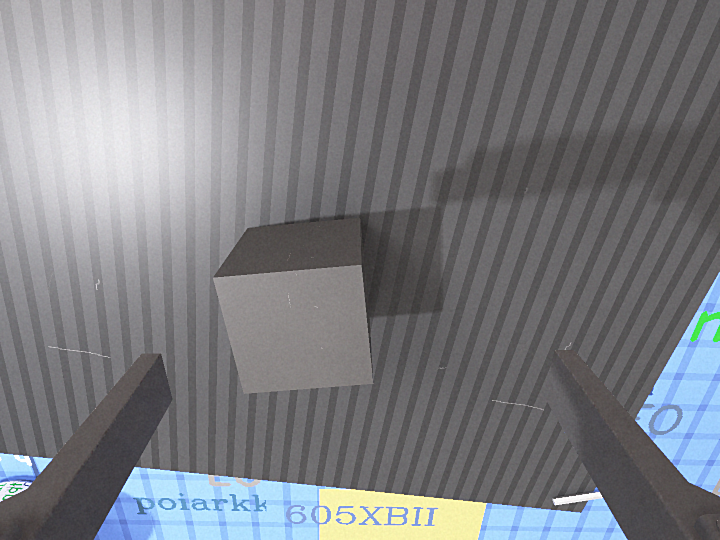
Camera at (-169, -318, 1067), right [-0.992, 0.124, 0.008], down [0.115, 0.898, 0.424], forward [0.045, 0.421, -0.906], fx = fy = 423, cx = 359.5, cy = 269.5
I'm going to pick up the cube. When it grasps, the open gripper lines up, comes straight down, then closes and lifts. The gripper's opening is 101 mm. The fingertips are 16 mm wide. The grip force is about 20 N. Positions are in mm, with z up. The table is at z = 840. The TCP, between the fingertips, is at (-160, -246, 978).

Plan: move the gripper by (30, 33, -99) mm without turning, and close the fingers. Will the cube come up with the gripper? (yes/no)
yes
